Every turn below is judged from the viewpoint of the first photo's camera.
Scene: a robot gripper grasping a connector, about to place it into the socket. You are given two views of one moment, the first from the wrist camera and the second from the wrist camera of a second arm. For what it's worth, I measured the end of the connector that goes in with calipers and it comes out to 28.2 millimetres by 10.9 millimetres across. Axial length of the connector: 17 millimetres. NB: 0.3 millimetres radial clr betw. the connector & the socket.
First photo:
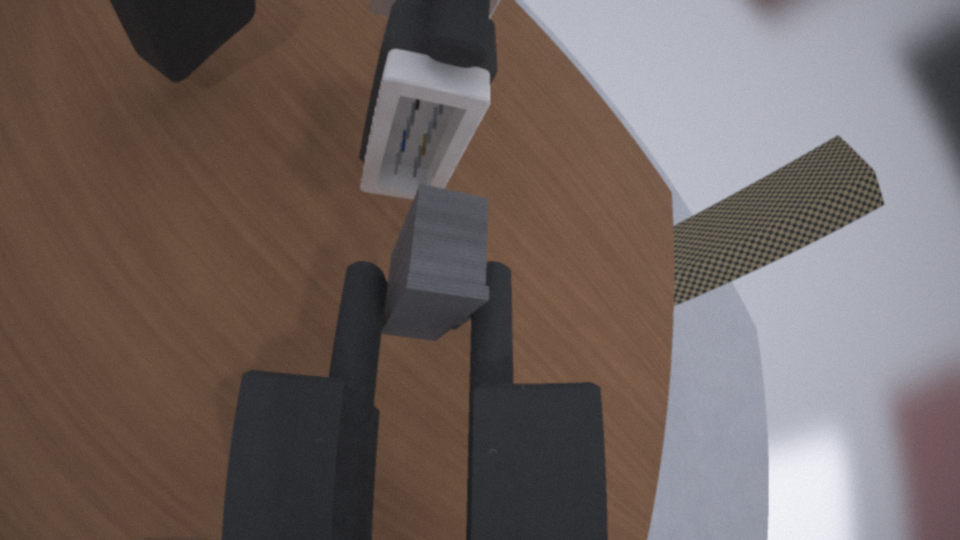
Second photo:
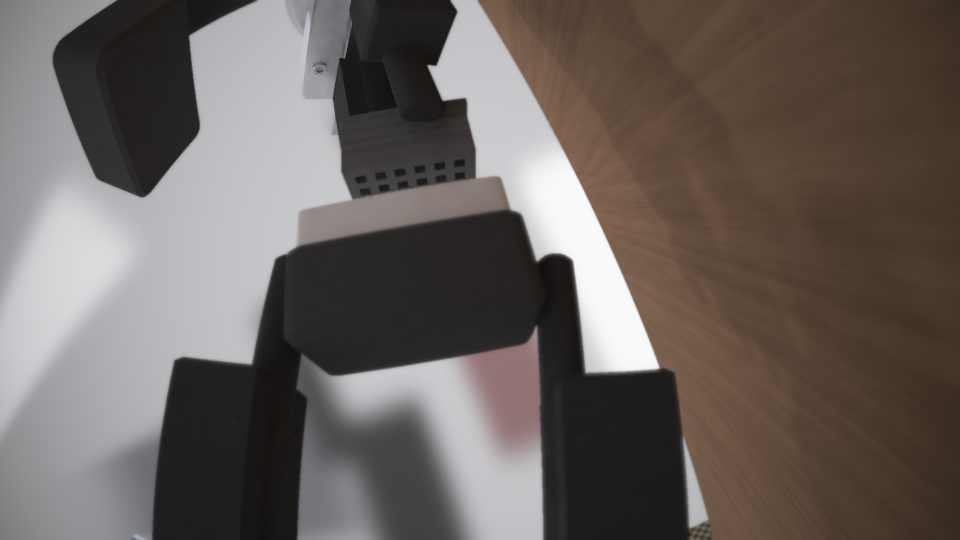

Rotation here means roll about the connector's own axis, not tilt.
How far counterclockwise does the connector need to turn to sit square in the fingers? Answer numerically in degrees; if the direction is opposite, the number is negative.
21
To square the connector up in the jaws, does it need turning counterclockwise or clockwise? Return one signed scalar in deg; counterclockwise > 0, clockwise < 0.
21
